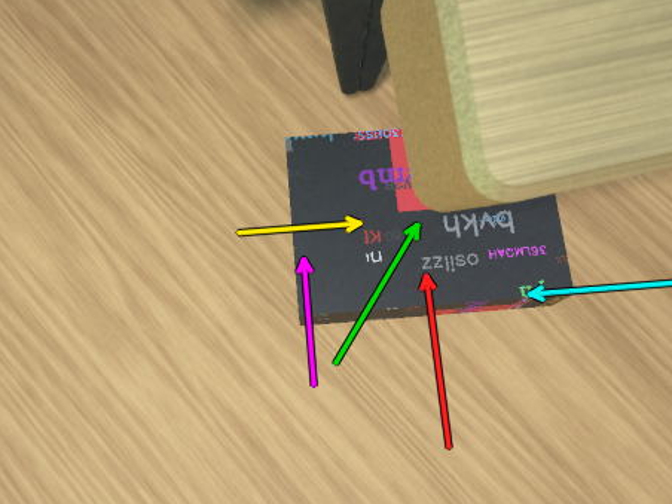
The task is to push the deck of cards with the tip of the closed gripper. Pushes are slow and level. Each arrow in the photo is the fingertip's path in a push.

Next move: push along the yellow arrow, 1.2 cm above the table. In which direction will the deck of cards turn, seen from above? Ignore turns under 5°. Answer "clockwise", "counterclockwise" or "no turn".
no turn

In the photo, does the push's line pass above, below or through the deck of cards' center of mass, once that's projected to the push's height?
Through it

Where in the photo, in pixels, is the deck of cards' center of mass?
(419, 222)

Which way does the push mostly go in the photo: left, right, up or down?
right

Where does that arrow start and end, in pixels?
From (239, 232) to (359, 223)
